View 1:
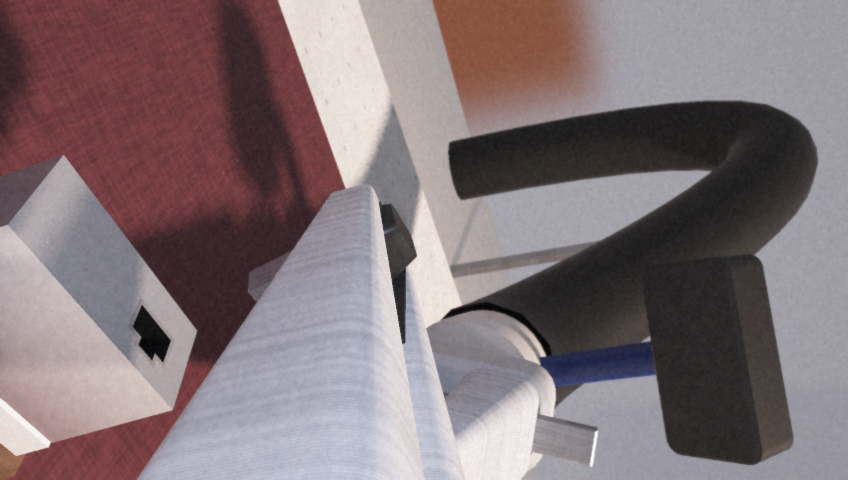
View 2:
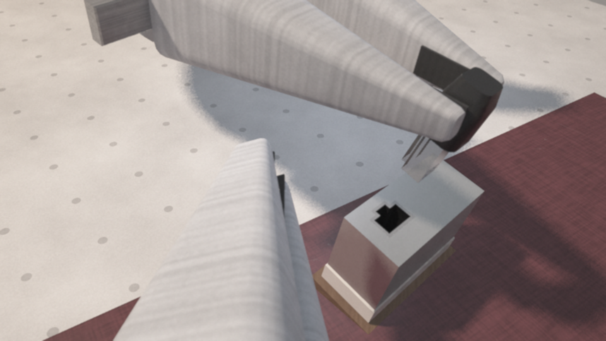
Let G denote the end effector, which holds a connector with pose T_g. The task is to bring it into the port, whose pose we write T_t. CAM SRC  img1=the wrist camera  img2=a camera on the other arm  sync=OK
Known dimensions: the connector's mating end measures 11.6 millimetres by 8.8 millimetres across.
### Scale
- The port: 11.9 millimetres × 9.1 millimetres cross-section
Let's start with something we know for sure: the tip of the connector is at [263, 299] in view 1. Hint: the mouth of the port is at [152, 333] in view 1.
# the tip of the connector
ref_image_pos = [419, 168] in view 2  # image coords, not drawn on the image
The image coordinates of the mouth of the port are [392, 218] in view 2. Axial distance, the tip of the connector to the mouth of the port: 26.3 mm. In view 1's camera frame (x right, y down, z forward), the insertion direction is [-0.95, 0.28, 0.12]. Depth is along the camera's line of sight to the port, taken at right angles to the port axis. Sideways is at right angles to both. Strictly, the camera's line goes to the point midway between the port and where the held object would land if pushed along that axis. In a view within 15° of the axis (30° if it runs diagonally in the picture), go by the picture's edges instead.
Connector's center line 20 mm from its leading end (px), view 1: [345, 259]
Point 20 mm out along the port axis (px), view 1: [236, 309]
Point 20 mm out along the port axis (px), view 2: [410, 180]
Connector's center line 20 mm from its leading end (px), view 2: [453, 120]
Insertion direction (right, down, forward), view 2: [-0.15, 0.66, 0.73]
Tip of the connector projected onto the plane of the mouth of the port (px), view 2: [394, 219]
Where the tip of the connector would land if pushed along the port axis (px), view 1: [153, 331]
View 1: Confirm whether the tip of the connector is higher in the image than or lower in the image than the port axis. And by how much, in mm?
0.5 mm higher
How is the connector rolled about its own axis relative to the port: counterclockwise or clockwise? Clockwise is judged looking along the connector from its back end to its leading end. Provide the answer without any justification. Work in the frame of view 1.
Counterclockwise
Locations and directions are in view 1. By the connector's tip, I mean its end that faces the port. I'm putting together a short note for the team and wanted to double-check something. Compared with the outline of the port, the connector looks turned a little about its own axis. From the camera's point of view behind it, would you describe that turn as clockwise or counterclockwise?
Counterclockwise
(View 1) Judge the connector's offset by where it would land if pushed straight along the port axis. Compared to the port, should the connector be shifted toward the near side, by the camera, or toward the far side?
Toward the near side, 0.6 mm.
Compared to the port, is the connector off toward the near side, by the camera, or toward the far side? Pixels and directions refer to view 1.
Toward the far side, 0.6 mm.
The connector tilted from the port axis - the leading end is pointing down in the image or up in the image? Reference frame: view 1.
Down
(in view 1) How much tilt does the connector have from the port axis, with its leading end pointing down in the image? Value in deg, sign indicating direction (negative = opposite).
10
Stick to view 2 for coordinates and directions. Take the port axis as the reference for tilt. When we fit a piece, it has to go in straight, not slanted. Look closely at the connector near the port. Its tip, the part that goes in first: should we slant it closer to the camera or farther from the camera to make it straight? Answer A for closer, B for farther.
B
